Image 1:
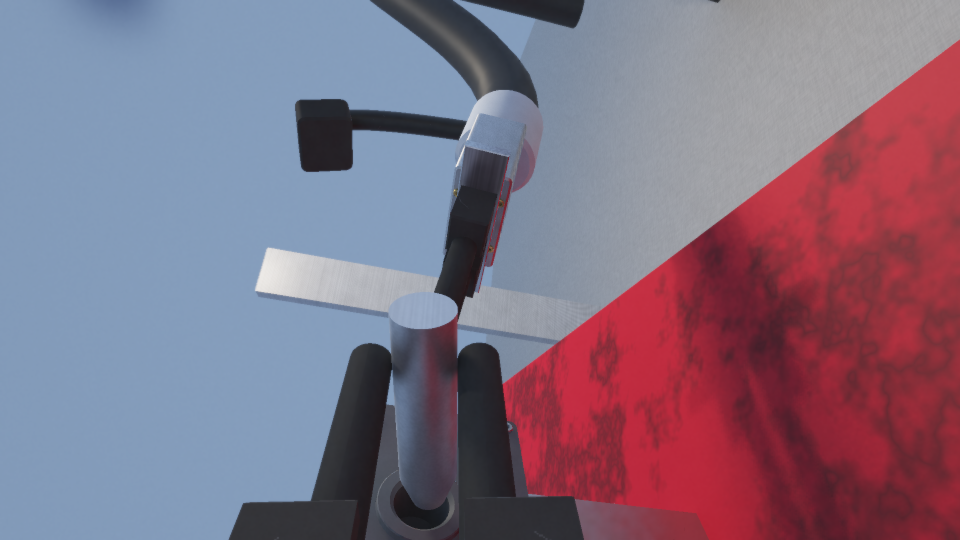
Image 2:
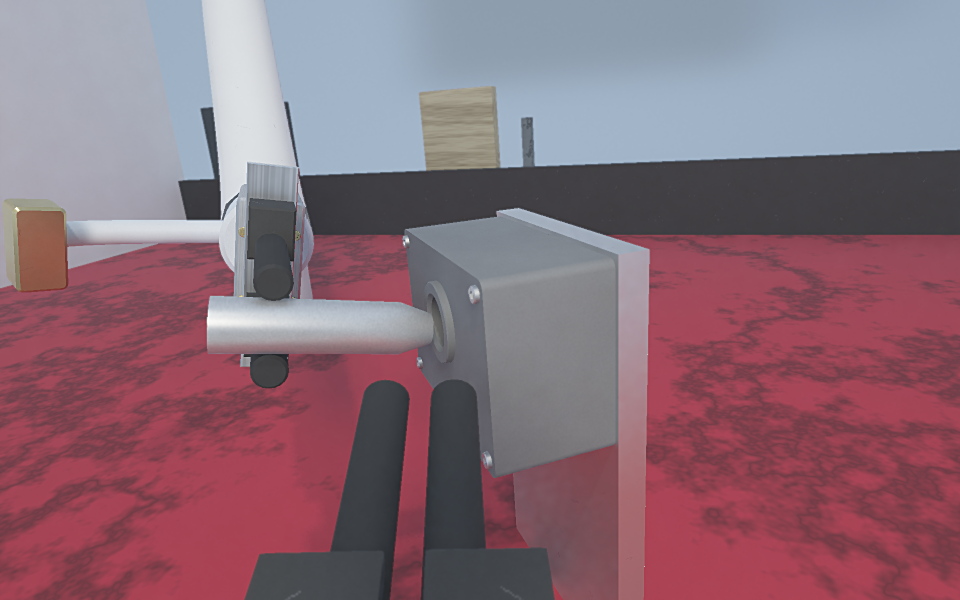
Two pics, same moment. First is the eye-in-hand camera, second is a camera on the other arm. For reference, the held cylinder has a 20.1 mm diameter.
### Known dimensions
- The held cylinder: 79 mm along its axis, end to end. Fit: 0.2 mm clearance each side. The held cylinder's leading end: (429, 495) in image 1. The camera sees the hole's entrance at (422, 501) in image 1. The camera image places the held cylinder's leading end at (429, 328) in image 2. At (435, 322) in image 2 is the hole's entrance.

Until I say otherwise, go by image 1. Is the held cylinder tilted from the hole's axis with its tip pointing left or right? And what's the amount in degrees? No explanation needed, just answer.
12° right
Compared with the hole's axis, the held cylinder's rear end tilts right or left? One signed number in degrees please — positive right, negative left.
-12
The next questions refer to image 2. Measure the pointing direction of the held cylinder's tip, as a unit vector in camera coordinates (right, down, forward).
[0.93, 0.04, 0.35]
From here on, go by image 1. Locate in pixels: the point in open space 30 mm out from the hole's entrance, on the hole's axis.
(438, 440)
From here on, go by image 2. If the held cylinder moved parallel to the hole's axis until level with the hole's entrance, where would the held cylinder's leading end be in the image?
(435, 327)
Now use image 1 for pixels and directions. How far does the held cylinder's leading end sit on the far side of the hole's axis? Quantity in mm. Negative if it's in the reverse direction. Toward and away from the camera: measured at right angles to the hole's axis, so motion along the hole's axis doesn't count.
0.9
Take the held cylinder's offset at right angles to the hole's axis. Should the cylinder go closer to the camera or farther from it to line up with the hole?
Closer
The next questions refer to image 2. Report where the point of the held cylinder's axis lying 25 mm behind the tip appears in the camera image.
(365, 327)
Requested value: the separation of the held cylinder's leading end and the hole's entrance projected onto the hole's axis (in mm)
2.7
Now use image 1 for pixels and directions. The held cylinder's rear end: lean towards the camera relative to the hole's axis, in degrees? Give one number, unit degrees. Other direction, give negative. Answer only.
3
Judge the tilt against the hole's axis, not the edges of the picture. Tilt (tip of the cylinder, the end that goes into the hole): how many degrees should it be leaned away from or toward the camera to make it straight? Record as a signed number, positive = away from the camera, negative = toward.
-3°
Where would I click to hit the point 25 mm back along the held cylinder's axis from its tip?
(427, 444)
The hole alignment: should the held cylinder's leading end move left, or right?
Left
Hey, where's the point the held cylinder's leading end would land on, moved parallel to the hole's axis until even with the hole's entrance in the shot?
(427, 500)
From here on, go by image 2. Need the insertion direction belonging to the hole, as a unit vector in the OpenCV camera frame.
[0.94, -0.17, 0.31]
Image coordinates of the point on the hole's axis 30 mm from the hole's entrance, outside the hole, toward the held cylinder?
(359, 337)
